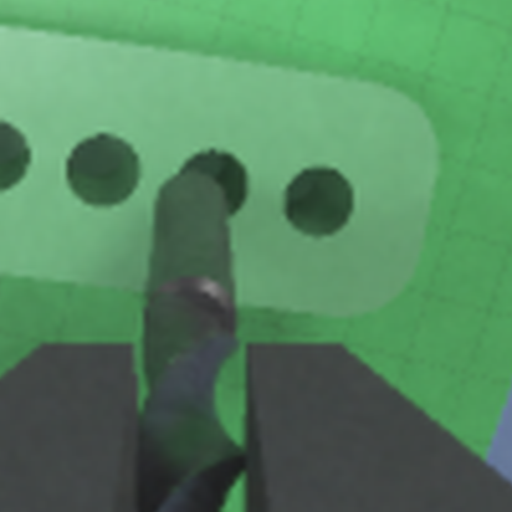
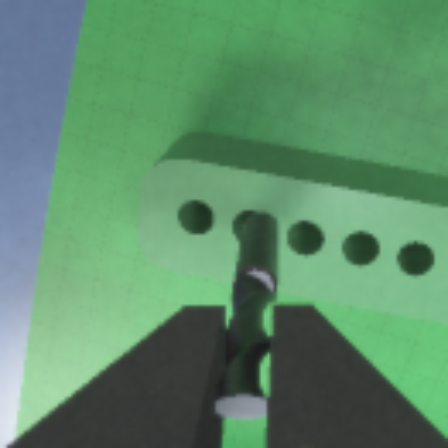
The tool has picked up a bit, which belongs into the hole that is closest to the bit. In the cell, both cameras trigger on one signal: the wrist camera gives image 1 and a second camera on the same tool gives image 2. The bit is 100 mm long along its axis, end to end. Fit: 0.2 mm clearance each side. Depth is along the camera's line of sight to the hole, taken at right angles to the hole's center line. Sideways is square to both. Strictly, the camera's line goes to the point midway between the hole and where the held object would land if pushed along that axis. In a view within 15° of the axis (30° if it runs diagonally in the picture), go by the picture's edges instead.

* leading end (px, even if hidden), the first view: x=190, y=204
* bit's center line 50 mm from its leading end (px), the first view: x=190, y=343
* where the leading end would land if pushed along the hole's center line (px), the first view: x=187, y=198
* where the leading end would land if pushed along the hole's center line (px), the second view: x=263, y=222
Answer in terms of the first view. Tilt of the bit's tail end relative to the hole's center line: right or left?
left
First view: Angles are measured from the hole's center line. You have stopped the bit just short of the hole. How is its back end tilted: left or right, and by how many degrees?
Left, 7°
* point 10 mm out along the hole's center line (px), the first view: x=222, y=200
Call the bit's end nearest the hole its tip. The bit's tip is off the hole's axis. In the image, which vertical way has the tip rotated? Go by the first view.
Up
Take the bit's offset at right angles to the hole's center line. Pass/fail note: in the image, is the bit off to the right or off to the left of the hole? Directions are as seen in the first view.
Off to the left
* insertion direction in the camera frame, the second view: [0.14, -0.37, 0.92]
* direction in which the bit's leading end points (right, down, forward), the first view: [0.01, -0.38, 0.92]
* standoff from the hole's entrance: 4 mm
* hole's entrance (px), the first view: x=212, y=186
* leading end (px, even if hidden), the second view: x=261, y=228
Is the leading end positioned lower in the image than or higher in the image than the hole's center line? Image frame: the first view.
lower
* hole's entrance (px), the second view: x=250, y=227
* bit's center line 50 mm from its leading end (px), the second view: x=254, y=295
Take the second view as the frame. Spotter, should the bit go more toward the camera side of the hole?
No
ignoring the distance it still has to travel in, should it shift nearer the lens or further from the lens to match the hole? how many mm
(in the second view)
further from the lens, 3 mm
